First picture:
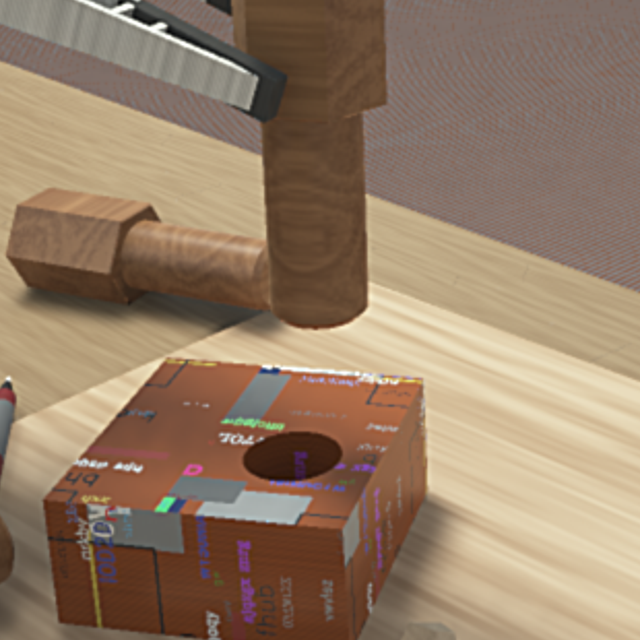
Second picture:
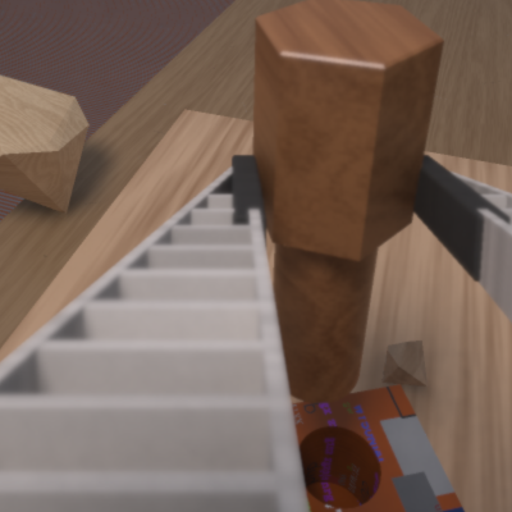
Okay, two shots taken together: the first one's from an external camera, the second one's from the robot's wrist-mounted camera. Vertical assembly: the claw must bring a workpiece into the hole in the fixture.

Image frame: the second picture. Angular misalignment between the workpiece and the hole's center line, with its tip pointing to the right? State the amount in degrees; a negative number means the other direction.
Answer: 1.1
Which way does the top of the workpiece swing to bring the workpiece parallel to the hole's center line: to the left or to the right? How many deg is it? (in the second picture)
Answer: right, 1.1 deg
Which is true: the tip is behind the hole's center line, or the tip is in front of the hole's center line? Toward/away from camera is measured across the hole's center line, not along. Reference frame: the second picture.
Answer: behind
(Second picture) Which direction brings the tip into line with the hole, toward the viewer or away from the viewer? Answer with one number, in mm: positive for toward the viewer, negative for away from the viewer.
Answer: 2
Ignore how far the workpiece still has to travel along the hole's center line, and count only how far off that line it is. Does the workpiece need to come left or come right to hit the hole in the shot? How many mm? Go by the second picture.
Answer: Right, 10 mm
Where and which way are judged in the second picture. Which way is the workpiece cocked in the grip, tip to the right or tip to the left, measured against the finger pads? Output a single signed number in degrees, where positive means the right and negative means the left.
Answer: 0.0
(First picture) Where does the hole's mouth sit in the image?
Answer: [292, 455]
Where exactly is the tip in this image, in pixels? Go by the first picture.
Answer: [320, 312]
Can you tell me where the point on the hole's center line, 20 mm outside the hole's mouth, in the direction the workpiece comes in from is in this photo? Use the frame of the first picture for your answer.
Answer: [287, 380]
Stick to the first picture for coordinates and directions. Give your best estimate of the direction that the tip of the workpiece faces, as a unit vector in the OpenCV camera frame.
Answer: [-0.01, 0.94, 0.34]
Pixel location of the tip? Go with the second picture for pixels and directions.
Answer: [313, 369]
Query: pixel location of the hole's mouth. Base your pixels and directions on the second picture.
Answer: [338, 465]
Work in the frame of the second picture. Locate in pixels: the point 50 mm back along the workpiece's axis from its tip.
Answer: [328, 213]
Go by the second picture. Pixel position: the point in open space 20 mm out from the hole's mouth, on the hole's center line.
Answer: [345, 419]
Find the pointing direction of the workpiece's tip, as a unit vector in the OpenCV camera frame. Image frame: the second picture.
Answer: [0.00, 0.87, 0.50]
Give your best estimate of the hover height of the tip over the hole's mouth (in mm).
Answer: 34 mm
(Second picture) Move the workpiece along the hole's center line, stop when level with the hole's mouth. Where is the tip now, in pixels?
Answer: [303, 449]
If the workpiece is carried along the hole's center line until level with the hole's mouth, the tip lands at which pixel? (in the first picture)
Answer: [327, 441]
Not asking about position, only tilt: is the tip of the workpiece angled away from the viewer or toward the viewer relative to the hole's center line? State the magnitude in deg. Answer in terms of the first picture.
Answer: toward, 0.6 deg
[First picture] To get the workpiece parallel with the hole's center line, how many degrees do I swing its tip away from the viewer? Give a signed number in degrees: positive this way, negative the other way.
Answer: 0.6
